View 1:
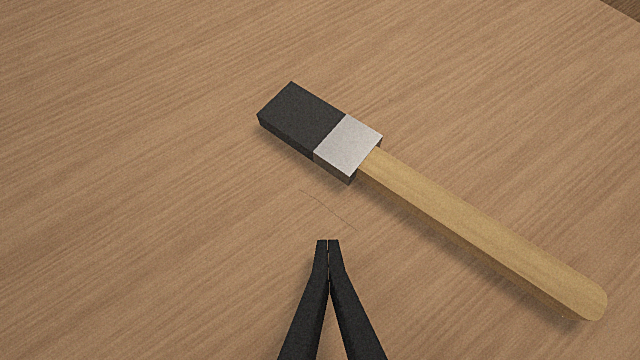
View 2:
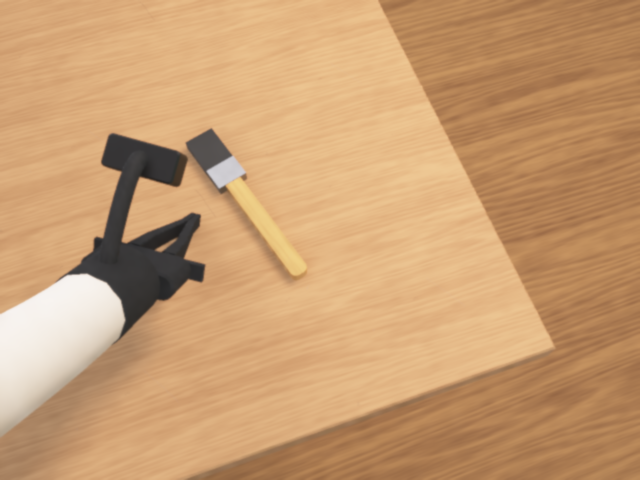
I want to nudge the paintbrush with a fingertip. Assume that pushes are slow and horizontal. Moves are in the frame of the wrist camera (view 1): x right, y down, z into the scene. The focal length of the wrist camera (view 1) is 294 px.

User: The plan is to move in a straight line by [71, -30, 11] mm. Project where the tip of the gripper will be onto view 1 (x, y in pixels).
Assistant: [456, 191]

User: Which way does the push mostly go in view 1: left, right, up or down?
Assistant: right

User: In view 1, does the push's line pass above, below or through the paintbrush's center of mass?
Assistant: Below it

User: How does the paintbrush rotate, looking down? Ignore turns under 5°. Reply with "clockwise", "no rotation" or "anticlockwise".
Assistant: anticlockwise

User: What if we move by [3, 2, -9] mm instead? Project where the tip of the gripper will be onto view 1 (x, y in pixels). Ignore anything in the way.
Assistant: [334, 260]
